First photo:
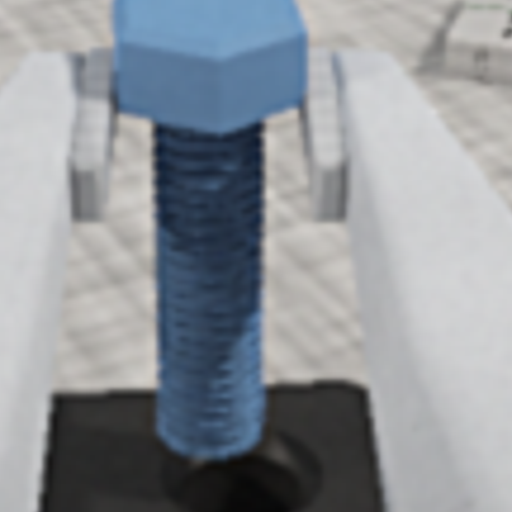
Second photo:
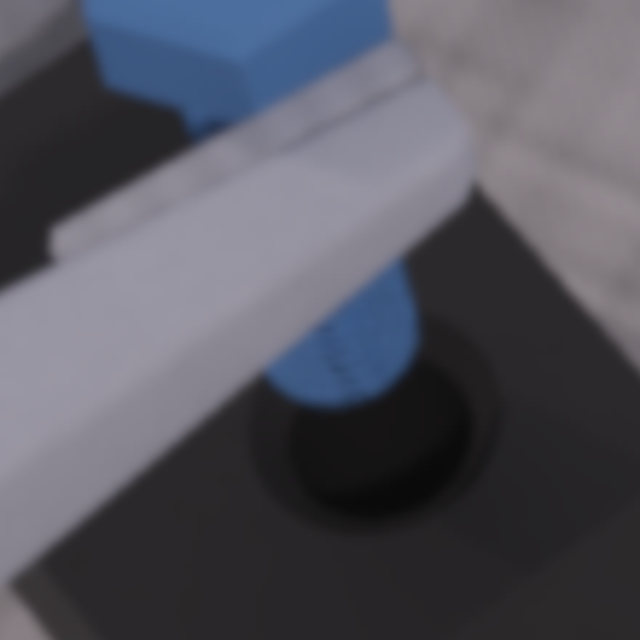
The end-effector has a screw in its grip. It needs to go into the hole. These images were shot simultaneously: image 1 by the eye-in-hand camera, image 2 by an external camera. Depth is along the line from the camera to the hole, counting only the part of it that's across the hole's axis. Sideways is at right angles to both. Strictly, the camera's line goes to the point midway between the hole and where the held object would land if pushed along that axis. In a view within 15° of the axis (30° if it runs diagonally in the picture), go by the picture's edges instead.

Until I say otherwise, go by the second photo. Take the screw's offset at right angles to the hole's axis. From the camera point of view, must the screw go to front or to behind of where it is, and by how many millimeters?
To front, 2.3 mm
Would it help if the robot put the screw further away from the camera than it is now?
No
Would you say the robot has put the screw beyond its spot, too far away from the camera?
Yes
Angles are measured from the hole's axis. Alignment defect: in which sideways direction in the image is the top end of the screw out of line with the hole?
Right
